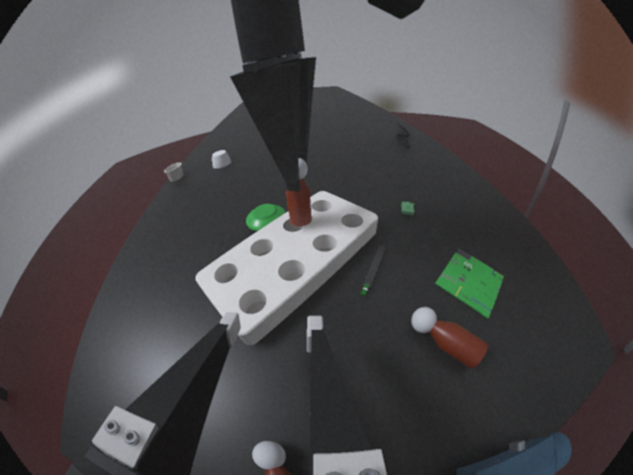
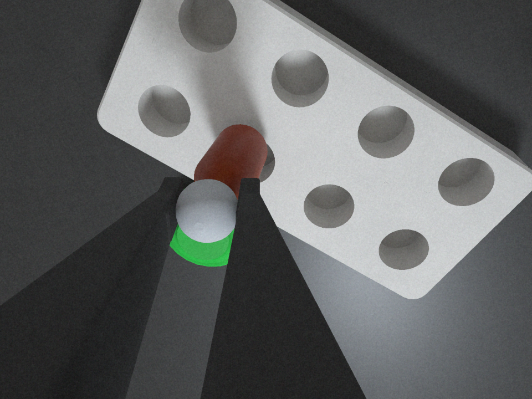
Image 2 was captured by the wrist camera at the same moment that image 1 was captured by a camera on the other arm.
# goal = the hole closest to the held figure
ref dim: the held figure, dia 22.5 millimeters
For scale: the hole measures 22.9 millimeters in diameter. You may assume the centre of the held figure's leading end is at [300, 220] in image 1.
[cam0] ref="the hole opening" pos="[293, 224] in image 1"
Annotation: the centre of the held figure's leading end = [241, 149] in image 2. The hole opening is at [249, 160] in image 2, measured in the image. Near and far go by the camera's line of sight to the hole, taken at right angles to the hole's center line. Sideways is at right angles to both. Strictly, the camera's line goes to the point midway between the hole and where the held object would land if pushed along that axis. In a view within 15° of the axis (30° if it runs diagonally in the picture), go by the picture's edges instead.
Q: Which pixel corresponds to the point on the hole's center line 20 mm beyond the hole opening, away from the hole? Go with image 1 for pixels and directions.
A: [291, 208]
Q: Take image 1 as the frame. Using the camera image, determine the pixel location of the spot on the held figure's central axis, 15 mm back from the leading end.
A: [299, 207]
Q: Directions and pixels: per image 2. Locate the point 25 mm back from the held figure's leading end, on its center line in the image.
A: [228, 172]
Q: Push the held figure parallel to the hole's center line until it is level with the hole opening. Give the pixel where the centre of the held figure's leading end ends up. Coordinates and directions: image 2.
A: [243, 145]
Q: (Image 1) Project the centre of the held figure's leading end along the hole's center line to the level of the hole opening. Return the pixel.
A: [301, 223]
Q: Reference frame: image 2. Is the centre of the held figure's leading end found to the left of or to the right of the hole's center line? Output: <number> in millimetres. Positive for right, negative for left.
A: -4.9
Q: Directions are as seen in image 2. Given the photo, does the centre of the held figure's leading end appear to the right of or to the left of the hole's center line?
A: left
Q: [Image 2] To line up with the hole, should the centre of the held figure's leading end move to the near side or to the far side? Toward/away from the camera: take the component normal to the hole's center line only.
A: far side
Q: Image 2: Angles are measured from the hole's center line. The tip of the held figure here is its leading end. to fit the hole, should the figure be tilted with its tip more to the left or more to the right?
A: left
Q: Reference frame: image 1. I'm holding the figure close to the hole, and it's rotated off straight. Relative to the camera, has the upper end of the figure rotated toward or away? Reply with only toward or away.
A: away
